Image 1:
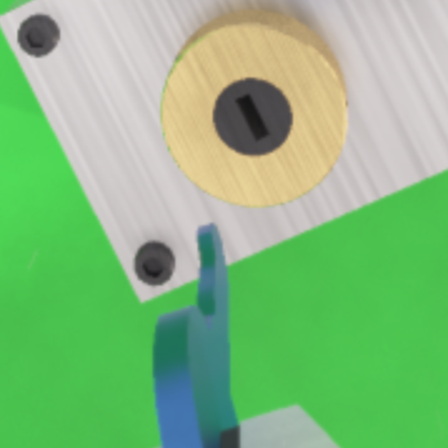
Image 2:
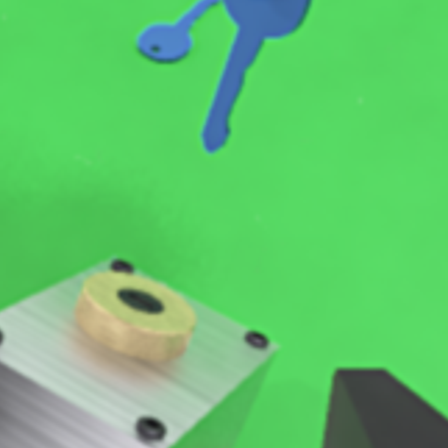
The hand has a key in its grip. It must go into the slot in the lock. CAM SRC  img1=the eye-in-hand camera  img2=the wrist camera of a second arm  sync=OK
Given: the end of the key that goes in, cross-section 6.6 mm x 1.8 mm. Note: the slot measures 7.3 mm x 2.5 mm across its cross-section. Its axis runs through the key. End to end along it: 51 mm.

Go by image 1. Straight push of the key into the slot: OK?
Not yet. Tilt the key's tail end 5° to the left and 6° away from the viewer, pivoting on its tip. Roll it 10° anticlockwise, as seen from its tail end. Move the key 2 mm to the right and 2 mm away from the viewer. Then slide it straight in.
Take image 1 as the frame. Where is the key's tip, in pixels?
[212, 236]
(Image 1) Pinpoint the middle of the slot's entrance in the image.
[252, 117]
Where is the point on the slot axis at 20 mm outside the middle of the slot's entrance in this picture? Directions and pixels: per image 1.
[240, 174]
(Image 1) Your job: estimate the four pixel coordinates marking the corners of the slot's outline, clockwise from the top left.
[234, 99], [249, 93], [270, 134], [255, 141]
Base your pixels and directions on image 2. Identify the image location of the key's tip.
[209, 151]
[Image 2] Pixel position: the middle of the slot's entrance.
[140, 300]
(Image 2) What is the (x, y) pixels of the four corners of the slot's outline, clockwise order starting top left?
[126, 295], [130, 293], [155, 306], [151, 309]
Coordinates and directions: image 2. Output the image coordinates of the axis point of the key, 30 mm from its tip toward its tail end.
[251, 34]
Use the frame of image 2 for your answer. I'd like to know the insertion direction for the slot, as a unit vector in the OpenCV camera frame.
[-0.32, 0.82, 0.48]
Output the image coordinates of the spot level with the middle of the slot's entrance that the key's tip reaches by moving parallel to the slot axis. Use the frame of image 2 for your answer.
[150, 306]
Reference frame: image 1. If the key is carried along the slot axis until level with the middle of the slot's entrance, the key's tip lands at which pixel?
[244, 100]
